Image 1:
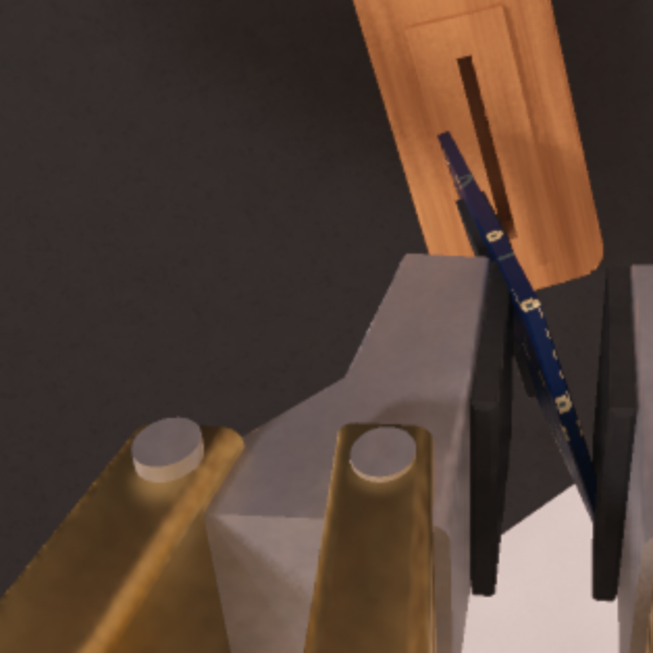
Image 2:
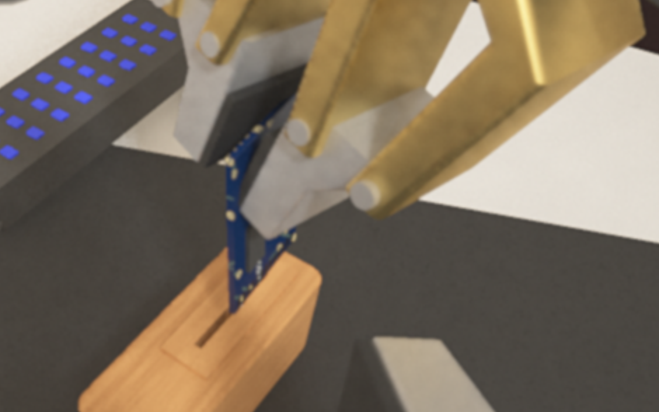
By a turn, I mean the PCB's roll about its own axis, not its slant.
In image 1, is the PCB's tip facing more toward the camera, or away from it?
away
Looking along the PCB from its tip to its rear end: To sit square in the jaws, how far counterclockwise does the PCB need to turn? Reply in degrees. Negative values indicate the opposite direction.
18
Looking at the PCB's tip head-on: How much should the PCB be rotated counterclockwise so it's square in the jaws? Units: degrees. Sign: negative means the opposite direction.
18
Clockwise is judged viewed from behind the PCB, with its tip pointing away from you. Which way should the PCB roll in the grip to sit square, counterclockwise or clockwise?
clockwise
